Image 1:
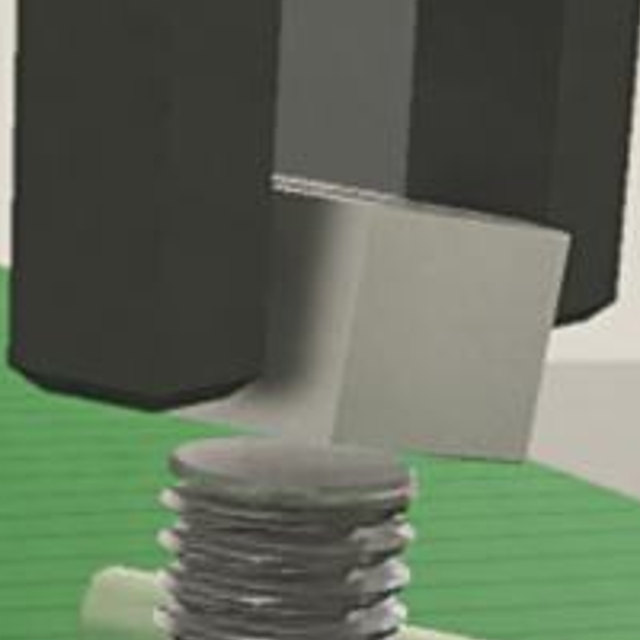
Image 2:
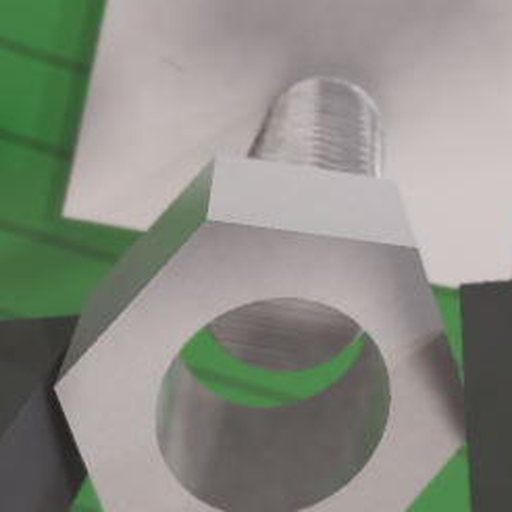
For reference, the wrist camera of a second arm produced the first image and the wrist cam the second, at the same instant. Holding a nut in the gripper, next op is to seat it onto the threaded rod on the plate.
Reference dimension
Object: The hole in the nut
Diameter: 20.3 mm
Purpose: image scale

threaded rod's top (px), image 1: x=292, y=460
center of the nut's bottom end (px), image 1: x=296, y=416
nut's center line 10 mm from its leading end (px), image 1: x=320, y=285
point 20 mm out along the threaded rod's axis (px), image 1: x=313, y=198
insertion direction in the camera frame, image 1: [-0.06, 0.95, 0.30]
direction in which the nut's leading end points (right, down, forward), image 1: [-0.16, 0.96, 0.22]
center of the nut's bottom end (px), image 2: x=274, y=314
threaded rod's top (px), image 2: x=287, y=290
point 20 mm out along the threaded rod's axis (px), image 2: x=263, y=392
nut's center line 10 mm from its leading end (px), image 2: x=275, y=365
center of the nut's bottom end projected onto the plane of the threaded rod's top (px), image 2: x=278, y=298
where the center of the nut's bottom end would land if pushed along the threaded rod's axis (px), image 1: x=292, y=463
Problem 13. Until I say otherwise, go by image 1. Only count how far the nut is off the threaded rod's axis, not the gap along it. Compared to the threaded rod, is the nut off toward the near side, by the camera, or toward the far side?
Toward the near side, 1.2 mm.
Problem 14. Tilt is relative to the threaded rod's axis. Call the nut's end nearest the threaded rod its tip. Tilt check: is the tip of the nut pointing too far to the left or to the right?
left
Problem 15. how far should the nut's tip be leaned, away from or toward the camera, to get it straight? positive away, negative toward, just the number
+4°
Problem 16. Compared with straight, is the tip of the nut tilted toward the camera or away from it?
The tip is tilted 4° toward the camera.
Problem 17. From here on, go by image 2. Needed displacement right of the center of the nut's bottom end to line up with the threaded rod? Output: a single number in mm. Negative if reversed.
0.7
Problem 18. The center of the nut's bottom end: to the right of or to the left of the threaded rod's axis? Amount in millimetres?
left, 0.7 mm
